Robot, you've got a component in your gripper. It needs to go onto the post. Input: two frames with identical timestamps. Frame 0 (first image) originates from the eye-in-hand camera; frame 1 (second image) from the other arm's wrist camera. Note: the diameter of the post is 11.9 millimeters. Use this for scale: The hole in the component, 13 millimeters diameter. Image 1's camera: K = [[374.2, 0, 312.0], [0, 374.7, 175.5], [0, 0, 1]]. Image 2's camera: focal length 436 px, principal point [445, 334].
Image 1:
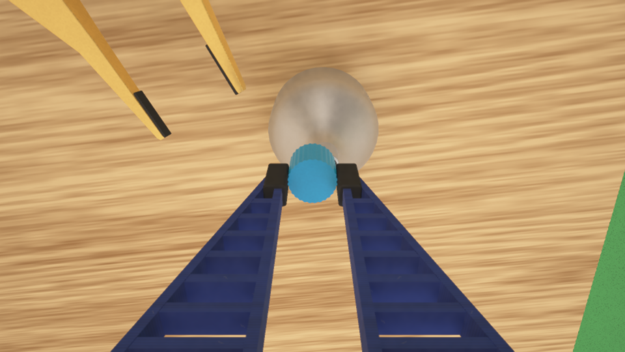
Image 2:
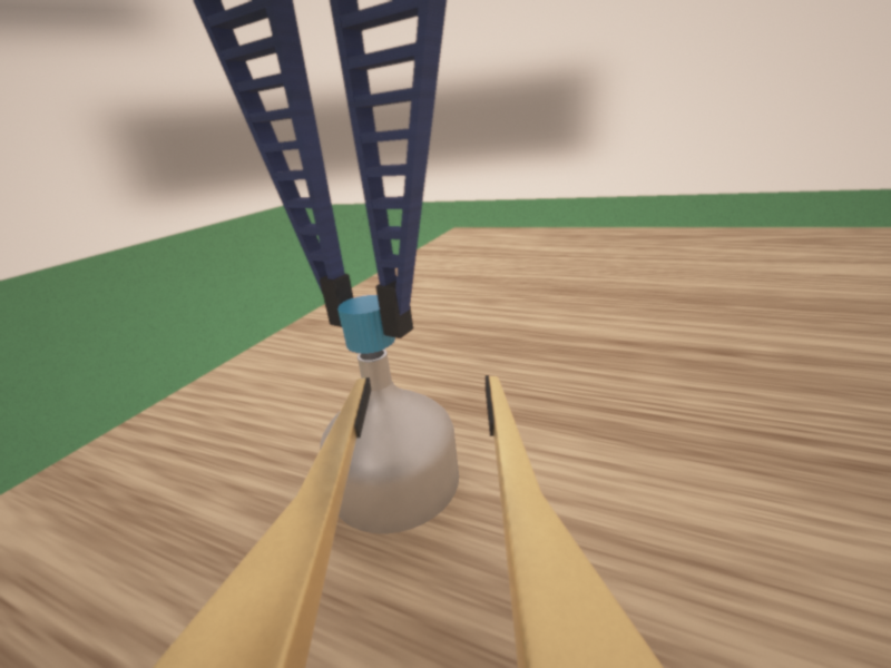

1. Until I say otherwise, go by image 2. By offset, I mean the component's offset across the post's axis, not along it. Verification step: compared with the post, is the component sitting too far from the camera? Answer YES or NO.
NO
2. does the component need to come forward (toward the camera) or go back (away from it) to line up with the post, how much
back, 7.8 mm
